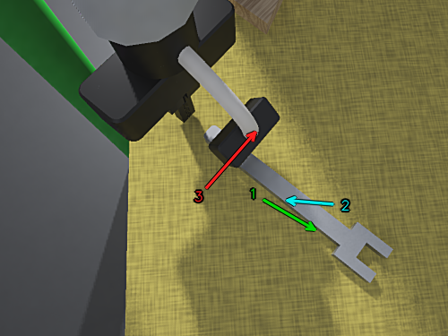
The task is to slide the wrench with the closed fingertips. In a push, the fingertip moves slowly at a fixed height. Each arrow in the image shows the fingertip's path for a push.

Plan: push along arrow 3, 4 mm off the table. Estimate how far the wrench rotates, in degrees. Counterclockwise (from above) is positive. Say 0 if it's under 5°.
-21
